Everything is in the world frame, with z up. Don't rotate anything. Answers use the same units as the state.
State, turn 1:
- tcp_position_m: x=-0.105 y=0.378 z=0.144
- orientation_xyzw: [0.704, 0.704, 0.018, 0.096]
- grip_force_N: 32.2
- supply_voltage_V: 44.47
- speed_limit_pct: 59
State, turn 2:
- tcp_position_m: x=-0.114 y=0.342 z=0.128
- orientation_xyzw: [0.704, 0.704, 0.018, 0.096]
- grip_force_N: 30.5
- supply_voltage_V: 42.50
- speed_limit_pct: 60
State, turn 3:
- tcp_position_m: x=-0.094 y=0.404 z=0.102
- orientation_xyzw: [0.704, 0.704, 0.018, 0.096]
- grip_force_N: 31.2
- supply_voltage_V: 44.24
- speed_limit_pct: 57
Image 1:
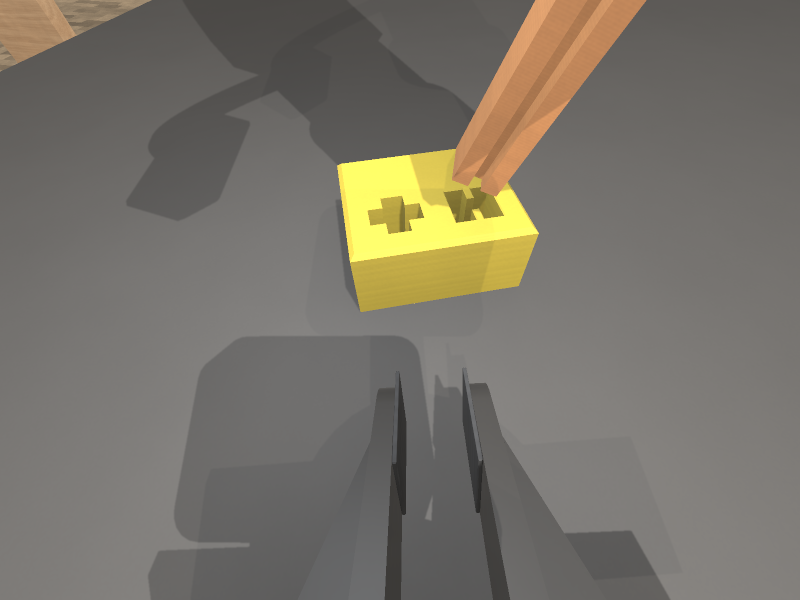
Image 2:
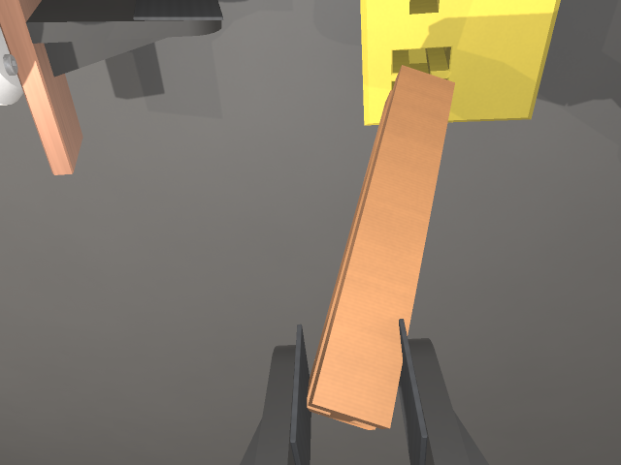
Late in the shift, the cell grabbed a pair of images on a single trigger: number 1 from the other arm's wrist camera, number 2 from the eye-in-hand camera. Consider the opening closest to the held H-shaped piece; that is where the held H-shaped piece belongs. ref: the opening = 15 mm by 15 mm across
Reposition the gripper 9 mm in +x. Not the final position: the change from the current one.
x=0.009 y=0.000 z=0.000
